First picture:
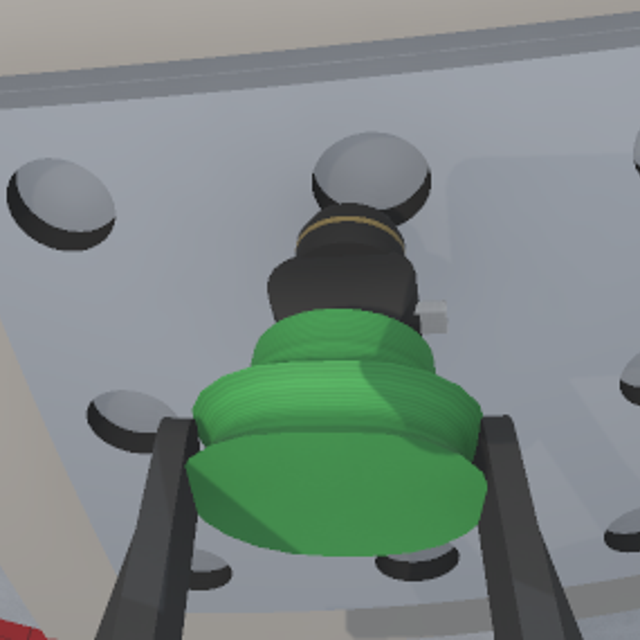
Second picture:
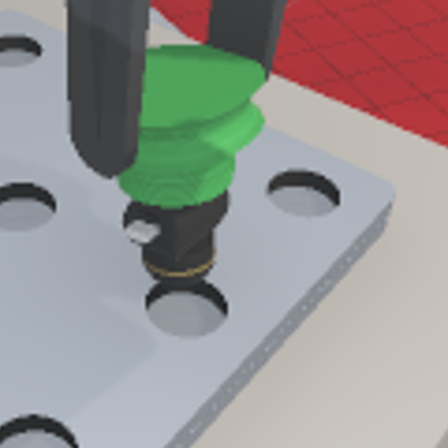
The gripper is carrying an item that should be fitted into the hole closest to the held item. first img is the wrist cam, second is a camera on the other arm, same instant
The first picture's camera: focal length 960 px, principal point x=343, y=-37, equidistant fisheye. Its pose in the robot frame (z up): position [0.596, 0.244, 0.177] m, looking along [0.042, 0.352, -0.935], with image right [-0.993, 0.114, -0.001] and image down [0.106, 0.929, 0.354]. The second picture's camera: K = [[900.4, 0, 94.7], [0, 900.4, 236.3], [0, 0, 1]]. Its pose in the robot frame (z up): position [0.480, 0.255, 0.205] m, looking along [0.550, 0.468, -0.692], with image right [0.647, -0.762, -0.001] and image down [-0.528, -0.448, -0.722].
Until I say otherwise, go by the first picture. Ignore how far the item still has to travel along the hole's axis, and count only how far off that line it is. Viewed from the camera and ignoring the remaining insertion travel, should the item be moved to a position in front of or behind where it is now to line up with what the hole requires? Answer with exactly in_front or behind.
in_front
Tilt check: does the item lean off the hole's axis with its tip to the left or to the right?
Right
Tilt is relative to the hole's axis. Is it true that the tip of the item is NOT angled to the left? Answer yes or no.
yes
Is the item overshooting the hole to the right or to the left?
left
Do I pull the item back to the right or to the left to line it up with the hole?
right
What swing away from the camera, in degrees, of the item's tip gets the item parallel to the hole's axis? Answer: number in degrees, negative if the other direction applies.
10.2
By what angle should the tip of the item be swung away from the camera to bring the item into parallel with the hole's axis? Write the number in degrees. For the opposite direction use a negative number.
10.2
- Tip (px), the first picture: x=351, y=233
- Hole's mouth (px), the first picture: x=371, y=183
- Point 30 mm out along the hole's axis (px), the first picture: x=376, y=305
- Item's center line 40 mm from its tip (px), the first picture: x=338, y=451
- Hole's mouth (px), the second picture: x=186, y=305
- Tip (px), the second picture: x=179, y=268
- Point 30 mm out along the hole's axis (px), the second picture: x=195, y=210
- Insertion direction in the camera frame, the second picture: [0.00, 0.72, 0.69]
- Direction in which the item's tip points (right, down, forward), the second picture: [0.09, 0.82, 0.56]
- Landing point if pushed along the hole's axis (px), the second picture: x=177, y=285
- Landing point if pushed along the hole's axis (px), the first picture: x=351, y=212
